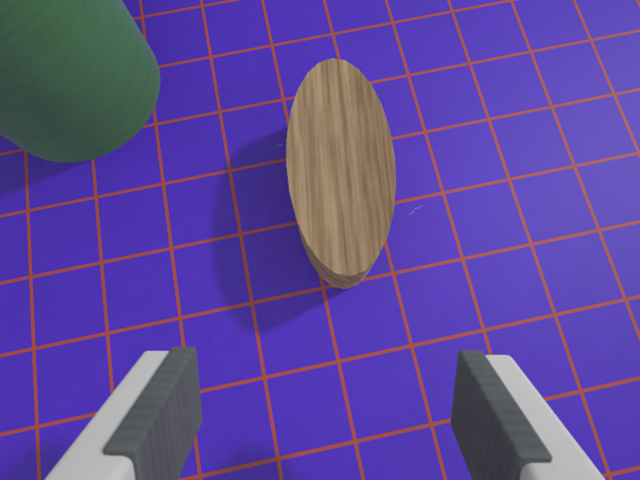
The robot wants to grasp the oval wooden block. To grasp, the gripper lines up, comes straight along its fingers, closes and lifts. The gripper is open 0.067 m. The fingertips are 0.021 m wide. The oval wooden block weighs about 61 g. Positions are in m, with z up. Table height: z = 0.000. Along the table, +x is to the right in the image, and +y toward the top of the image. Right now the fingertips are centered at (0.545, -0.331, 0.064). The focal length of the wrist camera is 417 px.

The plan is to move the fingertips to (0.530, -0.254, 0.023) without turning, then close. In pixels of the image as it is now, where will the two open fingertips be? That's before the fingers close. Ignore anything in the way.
(206, 176) and (370, 177)

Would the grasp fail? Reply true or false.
true

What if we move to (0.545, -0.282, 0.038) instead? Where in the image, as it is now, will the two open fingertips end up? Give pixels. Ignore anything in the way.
(231, 231) and (420, 233)

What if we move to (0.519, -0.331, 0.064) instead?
(103, 384) and (355, 388)
